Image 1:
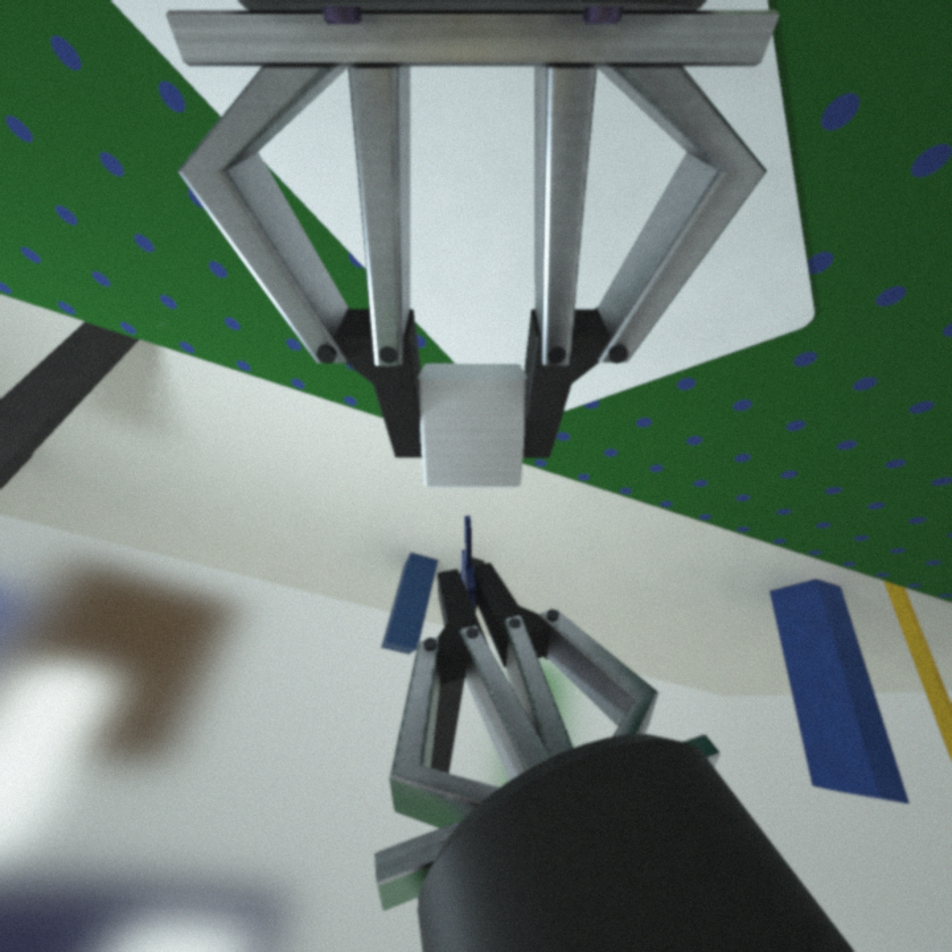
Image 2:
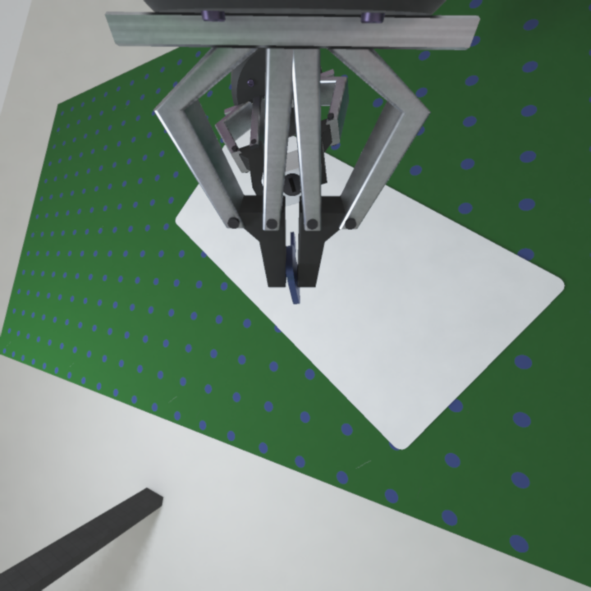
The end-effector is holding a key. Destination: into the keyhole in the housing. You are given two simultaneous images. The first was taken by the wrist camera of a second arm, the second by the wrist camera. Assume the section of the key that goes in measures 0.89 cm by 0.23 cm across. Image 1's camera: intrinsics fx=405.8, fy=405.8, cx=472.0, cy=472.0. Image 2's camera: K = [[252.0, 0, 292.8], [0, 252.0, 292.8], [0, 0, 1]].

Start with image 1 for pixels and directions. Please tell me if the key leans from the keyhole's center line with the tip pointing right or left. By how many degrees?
0 deg
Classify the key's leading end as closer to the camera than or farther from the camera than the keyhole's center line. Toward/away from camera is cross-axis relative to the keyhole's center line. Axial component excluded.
farther
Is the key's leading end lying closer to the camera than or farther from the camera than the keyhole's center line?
farther
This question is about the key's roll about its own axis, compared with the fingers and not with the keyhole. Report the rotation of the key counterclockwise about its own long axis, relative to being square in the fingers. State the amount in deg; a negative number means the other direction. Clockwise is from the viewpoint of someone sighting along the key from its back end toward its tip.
10
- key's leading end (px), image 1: (467, 517)
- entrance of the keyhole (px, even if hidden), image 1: (481, 476)
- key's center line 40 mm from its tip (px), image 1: (468, 592)
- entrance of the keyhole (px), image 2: (292, 185)
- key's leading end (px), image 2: (293, 234)
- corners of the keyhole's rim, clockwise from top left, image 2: (288, 178), (292, 177), (296, 191), (292, 192)
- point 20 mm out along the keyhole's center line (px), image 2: (292, 200)
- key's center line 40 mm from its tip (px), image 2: (293, 280)
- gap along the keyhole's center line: 27 mm
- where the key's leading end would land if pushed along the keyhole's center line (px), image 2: (293, 212)
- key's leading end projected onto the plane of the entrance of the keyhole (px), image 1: (467, 454)
